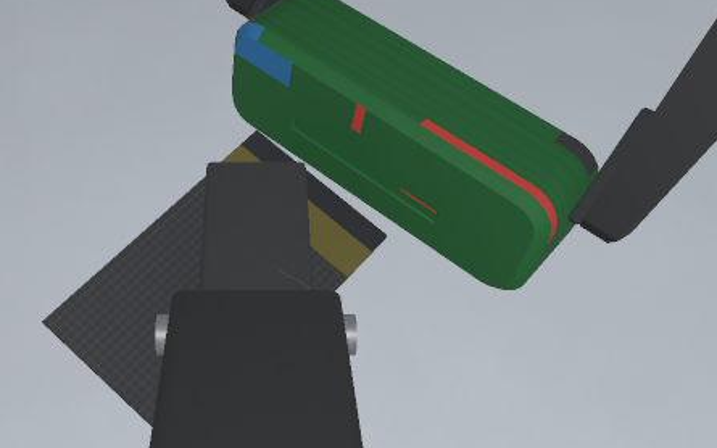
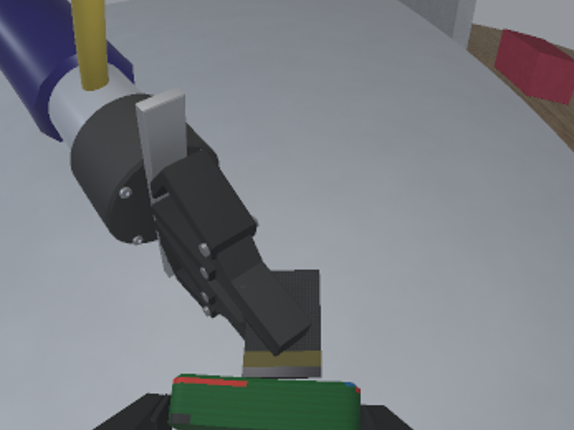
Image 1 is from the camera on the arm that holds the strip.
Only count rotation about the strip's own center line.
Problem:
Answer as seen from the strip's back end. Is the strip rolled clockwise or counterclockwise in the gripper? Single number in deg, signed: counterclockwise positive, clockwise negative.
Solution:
-14

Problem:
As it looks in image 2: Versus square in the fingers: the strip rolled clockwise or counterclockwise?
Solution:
counterclockwise

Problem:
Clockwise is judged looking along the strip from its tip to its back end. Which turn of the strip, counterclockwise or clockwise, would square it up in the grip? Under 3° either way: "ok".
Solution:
clockwise
